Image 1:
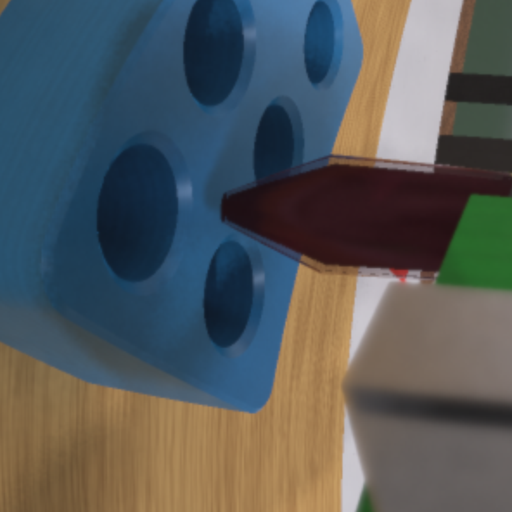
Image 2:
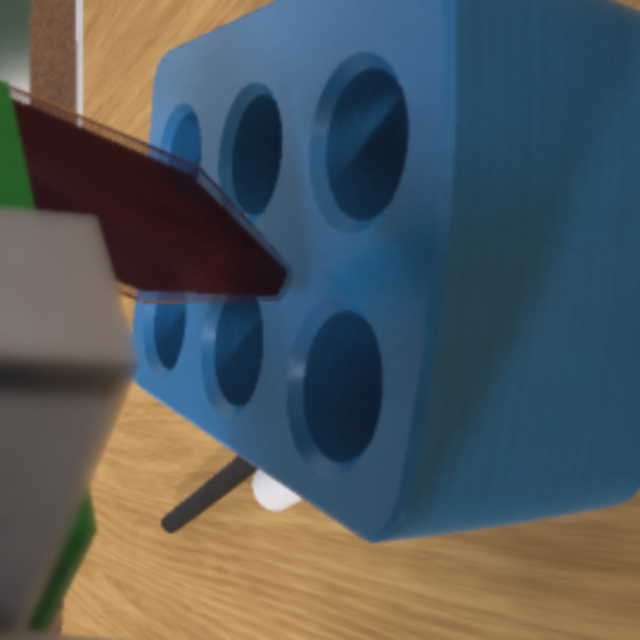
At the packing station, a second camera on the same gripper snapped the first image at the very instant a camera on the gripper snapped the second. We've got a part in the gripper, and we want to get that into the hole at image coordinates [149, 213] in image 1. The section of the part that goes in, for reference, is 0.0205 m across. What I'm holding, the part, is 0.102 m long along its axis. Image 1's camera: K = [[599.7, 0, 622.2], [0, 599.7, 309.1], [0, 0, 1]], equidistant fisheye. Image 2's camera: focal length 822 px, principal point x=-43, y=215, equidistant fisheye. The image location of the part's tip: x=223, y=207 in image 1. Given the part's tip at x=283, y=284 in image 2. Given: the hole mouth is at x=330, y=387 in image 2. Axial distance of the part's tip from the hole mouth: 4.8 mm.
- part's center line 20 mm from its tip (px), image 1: x=334, y=214
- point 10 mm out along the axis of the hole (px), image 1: x=198, y=215
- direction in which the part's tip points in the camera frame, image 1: [-0.90, -0.05, -0.44]
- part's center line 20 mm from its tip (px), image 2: x=159, y=229
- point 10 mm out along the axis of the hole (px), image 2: x=267, y=386
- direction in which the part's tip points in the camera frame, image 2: [0.92, 0.39, -0.04]
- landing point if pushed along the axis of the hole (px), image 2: x=311, y=285
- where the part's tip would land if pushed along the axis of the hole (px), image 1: x=202, y=206
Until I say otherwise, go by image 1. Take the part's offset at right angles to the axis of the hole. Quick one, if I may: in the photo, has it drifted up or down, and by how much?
Up, 1.4 mm
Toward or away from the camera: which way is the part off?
Away from the camera
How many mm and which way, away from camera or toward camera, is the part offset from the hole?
15.4 mm away from the camera.
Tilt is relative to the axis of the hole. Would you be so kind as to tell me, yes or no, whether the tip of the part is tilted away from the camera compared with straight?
No
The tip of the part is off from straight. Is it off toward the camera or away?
toward
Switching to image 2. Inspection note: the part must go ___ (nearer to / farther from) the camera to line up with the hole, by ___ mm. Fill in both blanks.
Nearer to, 6.5 mm
